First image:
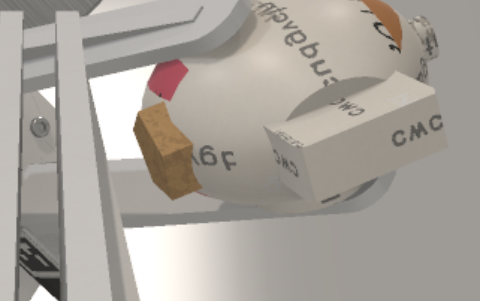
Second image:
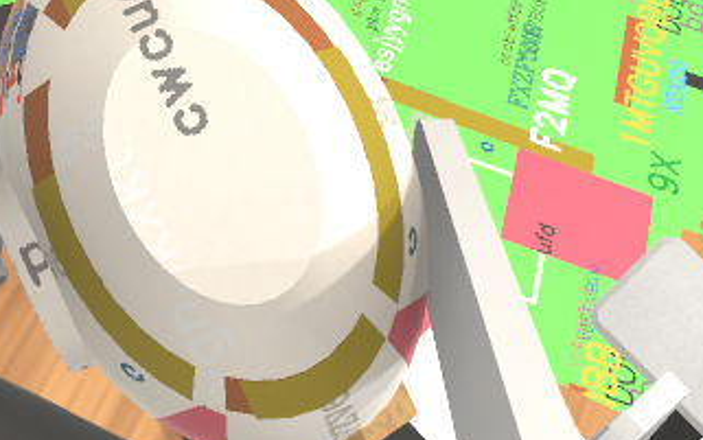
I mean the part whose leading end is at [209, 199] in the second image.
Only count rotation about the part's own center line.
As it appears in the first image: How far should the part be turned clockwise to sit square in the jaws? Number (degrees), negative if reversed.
-25
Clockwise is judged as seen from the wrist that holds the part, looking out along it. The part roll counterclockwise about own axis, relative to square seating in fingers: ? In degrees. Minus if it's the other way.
25
